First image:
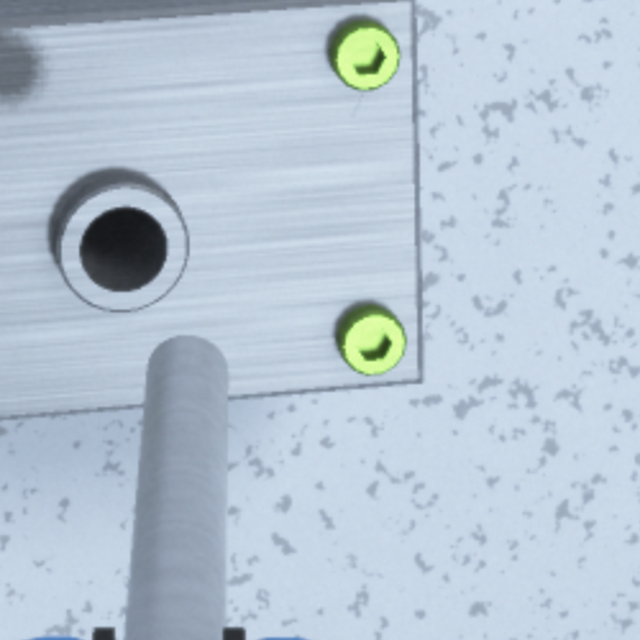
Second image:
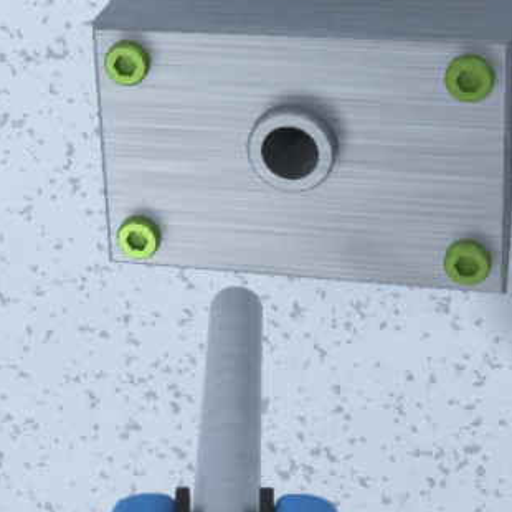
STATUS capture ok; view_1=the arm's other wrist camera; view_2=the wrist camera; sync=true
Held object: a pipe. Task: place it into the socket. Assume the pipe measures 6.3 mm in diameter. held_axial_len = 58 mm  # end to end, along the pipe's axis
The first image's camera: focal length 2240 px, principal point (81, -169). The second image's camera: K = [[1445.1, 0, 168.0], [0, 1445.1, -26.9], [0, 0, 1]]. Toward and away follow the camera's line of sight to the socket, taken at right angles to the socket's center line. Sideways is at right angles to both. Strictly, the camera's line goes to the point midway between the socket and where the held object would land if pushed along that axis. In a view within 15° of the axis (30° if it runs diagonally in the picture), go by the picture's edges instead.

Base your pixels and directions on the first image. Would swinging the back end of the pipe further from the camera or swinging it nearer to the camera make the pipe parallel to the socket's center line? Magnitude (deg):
nearer, 1 deg
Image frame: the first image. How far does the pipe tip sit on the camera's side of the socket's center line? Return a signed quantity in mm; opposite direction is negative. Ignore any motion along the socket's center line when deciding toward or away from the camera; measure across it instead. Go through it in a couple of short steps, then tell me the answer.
The first image: leading end at (187, 372), socket at (123, 249)
The second image: leading end at (236, 310), socket at (289, 153)
Let g be the gap along the axis, d the offset away from the first image's camera, and s the offset to the right in the first image
s ≈ 1.0 mm
In the first image it looks 10.4 mm out along the axis: 0.35 g + 0.94 d - 0.01 s = 10.4
In the second image it looks 19.6 mm out along the axis: 0.46 g - 0.67 d + 0.58 s = 19.6
Solving: g = 37.3 mm, d = -2.8 mm
So: 2.8
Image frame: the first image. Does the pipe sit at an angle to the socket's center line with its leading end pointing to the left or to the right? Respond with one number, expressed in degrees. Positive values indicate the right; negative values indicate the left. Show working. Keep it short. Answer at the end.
Leading end at (187, 372)
30 mm back along its center line: (176, 593)
If it were straight, that would be at (264, 555)
The difference has a component of 95.8 px to the left
At about 15.8 px/mm, that's 95.8 / 15.8 = 6.1 mm
Its back end leans asin(6.1 / 30) = 12° that way, so its leading end points to the right
So: 12
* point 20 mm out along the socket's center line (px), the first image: (155, 328)
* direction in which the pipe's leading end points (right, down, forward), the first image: [0.07, -0.23, 0.97]
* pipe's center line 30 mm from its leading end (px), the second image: (229, 451)
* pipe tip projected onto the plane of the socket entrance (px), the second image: (290, 173)
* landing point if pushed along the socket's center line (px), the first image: (122, 217)
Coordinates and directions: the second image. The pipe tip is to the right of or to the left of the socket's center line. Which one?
right
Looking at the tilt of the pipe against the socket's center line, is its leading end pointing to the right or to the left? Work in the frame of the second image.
left
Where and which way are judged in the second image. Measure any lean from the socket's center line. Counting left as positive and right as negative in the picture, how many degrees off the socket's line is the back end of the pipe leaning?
-8°
